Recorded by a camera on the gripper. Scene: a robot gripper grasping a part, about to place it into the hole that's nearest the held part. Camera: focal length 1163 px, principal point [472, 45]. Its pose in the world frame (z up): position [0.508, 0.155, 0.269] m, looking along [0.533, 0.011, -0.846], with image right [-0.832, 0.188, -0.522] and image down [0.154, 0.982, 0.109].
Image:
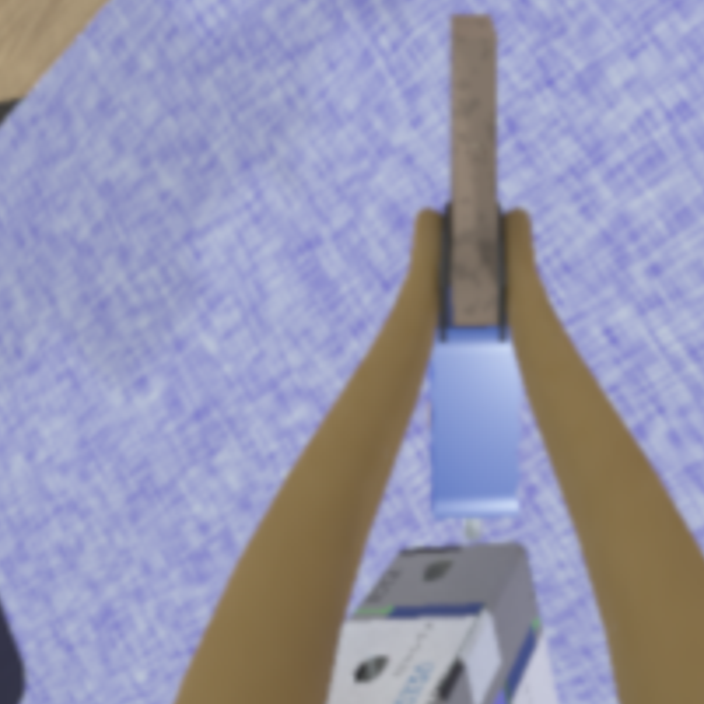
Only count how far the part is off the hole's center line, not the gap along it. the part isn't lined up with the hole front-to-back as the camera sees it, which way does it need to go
back, away from the camera

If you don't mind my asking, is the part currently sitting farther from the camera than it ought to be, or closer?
closer

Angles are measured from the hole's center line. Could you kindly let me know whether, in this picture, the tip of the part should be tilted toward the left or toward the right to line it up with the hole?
The tip should be tilted toward the right.

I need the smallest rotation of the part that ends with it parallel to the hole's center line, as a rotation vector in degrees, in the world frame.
[5, 0, 17]

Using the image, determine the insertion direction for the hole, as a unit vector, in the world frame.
[-0.01, 1.00, -0.01]

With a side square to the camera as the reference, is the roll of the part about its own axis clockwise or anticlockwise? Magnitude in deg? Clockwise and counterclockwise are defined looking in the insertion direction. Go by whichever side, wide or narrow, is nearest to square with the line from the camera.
Hard to tell from this view: somewhere between 9° clockwise and 34° anticlockwise. I'd look again from closer, or from another side.

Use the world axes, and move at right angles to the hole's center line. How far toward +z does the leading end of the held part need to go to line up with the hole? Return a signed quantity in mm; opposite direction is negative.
2.0

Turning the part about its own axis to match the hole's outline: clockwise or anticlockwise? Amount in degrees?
Can't tell exactly from this view: probably between 36° clockwise and 7° anticlockwise. I'd look again from closer, or from another side.

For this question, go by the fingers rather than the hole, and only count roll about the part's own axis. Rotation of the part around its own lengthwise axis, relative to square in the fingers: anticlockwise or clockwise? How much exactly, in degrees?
Unclear from this view: somewhere between 20° clockwise and 23° anticlockwise. A closer look or another angle would help.

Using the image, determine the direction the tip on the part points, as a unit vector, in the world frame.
[0.28, 0.96, -0.10]

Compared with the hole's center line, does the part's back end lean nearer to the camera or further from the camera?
Nearer

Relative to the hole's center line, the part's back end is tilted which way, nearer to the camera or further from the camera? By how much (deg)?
15° nearer

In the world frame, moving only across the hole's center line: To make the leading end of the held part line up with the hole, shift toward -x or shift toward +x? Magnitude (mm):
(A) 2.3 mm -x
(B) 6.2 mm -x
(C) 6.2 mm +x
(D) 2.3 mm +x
C
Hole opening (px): [436, 569]
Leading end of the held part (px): [472, 529]
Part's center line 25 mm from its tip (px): [472, 365]
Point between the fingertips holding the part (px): [472, 227]
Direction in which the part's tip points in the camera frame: [0.00, 0.97, 0.24]
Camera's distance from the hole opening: 17.9 cm
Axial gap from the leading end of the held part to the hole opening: 5.2 mm
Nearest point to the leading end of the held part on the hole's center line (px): [428, 533]
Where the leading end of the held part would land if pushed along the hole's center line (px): [480, 565]
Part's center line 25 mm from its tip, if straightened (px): [436, 352]
